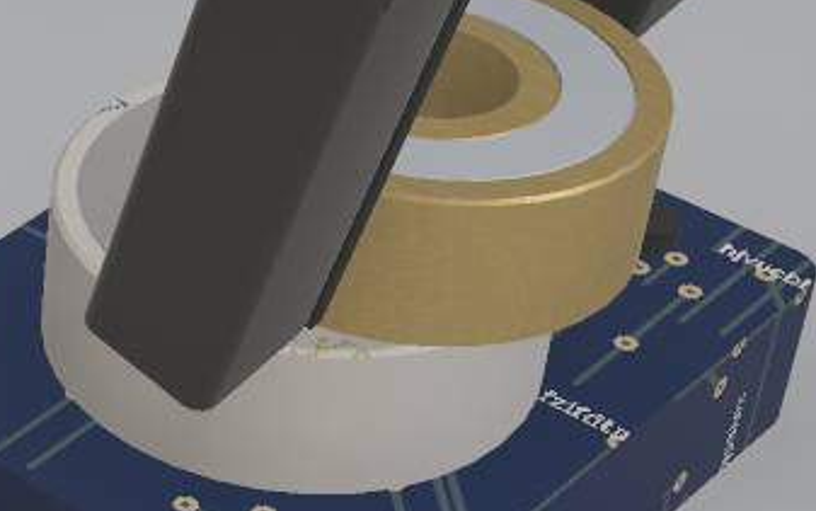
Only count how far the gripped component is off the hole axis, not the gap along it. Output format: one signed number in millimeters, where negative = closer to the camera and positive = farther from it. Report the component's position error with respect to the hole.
-3.7
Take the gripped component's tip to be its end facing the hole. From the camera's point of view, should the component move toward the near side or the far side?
Toward the far side.
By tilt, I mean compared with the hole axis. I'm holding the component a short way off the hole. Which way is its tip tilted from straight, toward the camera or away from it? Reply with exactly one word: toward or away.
toward
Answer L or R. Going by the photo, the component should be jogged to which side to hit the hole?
L
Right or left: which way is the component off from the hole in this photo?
It's off to the right.
